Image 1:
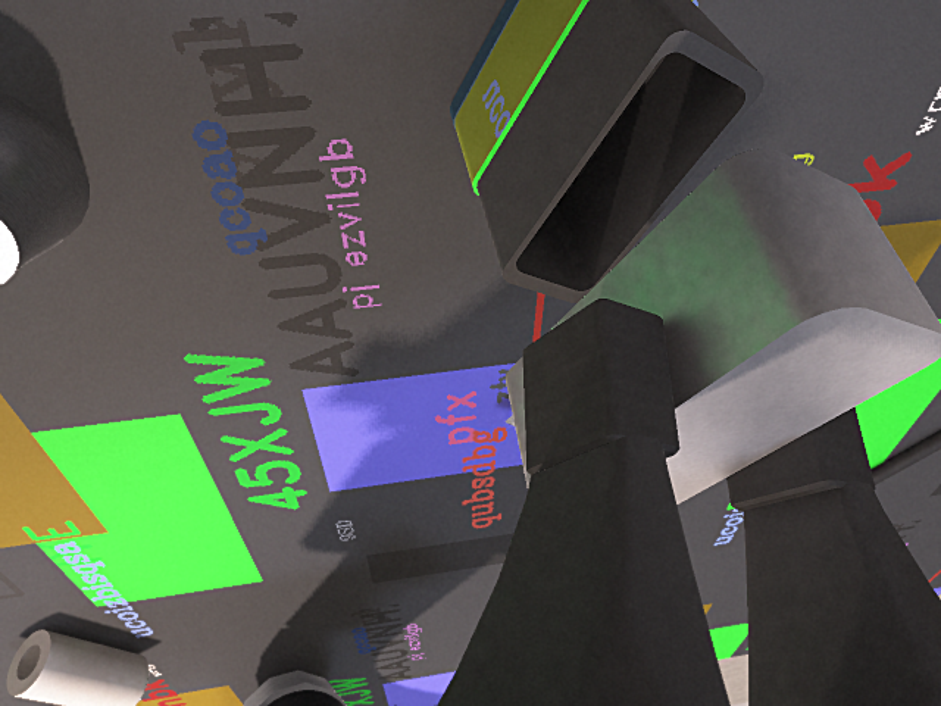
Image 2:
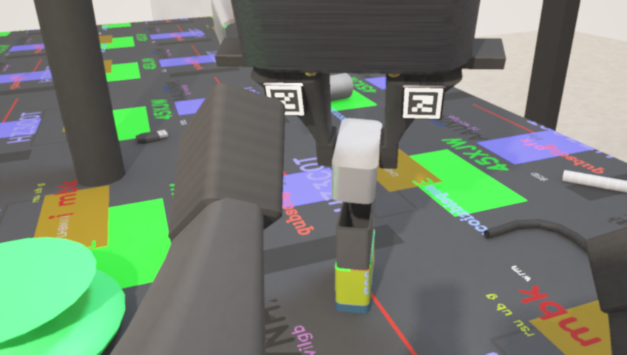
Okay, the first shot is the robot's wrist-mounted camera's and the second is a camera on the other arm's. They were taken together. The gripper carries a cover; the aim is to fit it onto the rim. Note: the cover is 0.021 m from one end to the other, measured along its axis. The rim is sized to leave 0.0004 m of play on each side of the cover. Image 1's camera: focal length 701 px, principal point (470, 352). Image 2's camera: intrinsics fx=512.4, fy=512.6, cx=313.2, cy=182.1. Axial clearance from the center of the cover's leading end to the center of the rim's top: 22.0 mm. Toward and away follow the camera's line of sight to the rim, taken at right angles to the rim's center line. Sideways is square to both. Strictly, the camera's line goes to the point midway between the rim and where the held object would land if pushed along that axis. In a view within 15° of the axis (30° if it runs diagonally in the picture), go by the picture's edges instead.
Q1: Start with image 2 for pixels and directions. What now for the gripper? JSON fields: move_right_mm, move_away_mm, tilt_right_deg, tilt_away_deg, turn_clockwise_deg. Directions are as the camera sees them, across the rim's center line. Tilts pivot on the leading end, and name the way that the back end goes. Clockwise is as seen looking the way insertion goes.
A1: {"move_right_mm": 0.5, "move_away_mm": 2.8, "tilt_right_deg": -3, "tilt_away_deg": 9, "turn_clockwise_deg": 1}
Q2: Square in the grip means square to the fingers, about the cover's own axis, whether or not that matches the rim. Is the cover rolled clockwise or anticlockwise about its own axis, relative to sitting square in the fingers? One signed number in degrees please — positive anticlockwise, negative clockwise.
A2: 0
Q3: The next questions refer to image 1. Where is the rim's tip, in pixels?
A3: (622, 188)
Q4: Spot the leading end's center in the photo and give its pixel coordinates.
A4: (659, 301)
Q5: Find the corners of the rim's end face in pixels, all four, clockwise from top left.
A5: (677, 23), (772, 80), (582, 306), (496, 279)
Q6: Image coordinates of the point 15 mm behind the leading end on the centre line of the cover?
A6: (696, 400)
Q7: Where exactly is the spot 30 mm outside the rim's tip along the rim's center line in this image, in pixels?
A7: (698, 330)
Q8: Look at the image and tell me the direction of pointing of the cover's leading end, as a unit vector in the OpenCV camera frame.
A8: [-0.15, -0.83, 0.54]
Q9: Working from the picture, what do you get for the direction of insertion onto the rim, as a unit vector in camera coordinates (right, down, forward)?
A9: [-0.16, -0.73, 0.66]
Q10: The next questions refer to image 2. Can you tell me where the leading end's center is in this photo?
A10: (356, 175)
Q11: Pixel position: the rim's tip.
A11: (356, 209)
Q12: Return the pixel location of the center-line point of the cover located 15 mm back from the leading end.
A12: (357, 151)
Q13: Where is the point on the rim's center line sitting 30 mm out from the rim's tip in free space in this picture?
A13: (357, 159)
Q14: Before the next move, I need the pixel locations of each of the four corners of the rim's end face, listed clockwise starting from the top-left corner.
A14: (345, 190), (375, 191), (369, 231), (335, 229)
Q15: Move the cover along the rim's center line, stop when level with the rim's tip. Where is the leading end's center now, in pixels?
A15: (355, 211)
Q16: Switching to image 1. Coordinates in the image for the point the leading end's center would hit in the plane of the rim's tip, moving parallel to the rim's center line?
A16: (609, 202)
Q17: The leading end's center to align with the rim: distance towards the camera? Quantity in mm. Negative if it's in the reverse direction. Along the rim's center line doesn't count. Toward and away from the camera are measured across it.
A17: 1.2
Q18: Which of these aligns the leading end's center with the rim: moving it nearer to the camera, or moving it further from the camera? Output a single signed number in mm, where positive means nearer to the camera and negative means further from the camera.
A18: 1.2
